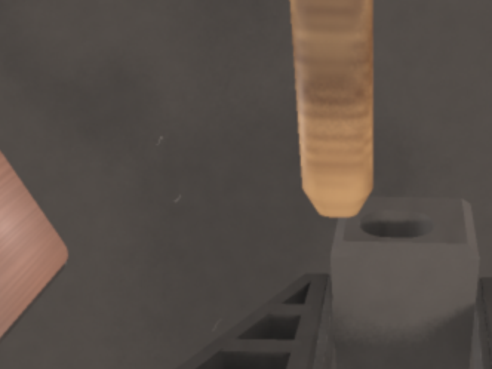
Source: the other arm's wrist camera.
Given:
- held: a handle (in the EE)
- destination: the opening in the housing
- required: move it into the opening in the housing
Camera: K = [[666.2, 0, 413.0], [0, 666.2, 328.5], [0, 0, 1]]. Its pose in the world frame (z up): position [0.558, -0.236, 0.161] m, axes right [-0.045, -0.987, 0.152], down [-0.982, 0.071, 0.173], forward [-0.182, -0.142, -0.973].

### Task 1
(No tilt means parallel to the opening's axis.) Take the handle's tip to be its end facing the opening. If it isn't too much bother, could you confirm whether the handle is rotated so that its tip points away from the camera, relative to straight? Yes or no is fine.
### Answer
Yes
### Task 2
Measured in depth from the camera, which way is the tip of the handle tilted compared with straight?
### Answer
Away from the camera
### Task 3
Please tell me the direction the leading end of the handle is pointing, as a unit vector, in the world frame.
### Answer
[-0.89, 0.01, -0.46]
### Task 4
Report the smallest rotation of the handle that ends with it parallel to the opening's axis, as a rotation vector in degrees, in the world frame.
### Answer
[0, 2, 0]
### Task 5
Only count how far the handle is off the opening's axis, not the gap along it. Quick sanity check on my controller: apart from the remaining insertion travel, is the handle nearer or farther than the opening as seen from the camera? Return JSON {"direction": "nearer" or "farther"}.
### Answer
{"direction": "nearer"}
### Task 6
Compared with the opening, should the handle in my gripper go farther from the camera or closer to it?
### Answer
It should go farther from the camera.
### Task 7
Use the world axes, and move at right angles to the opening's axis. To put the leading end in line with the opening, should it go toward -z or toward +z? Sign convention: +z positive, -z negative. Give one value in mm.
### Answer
-13.3
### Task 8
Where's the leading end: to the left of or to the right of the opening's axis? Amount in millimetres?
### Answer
9.8 mm left
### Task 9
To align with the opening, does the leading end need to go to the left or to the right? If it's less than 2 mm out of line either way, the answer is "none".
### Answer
Right
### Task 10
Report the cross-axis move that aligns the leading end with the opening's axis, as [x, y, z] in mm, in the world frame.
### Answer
[6.3, -11.3, -13.3]
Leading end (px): (338, 210)
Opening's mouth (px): (396, 223)
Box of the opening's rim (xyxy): [359, 210, 434, 237]
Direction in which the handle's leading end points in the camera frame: [-0.04, 0.79, 0.61]
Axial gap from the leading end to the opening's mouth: 10.3 mm
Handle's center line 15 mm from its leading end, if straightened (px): (334, 114)
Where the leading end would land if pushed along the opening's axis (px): (340, 267)
